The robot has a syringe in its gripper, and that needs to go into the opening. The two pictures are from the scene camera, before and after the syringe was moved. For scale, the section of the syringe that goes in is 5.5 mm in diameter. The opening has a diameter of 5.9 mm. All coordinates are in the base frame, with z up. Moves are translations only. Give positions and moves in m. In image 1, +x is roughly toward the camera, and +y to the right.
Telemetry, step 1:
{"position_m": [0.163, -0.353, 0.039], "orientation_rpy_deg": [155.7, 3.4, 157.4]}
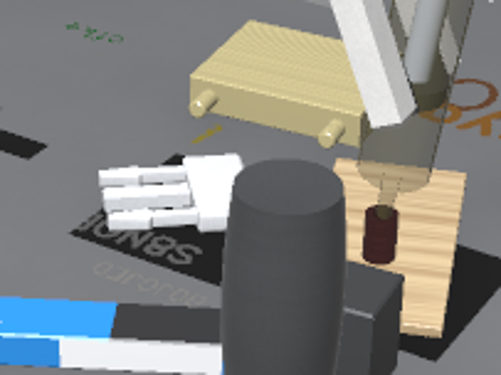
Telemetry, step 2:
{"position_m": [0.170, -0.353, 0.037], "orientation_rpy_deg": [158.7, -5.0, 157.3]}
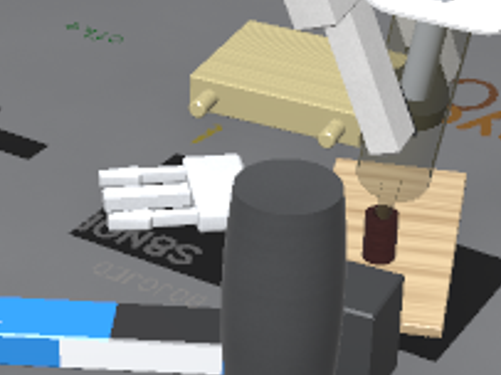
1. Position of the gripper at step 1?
[0.163, -0.353, 0.039]

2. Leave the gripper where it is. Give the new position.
[0.170, -0.353, 0.037]

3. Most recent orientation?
[158.7, -5.0, 157.3]
